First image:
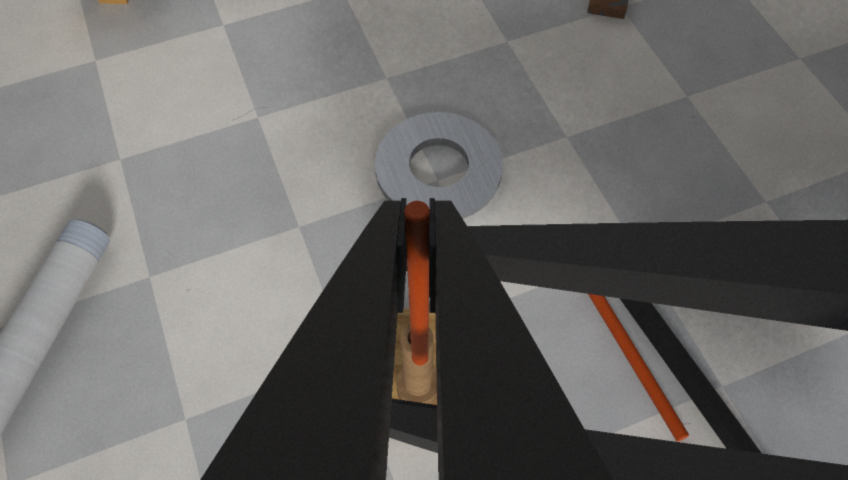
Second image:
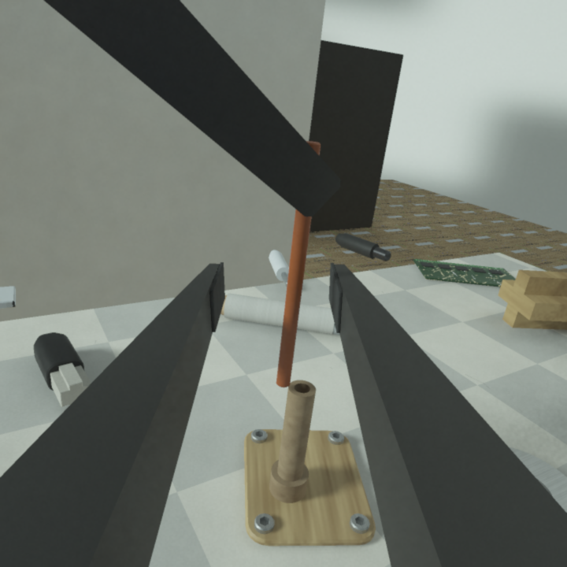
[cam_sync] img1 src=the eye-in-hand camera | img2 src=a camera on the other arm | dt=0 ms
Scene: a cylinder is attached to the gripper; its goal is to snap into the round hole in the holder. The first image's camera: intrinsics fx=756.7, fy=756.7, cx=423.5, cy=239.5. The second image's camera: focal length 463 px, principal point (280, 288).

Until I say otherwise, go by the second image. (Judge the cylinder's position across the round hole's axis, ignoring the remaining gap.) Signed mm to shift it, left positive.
-5.7 mm
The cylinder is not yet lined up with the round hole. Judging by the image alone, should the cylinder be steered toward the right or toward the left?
Toward the right
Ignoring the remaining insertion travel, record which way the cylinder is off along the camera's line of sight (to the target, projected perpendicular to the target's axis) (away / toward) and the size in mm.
Toward, 2.3 mm
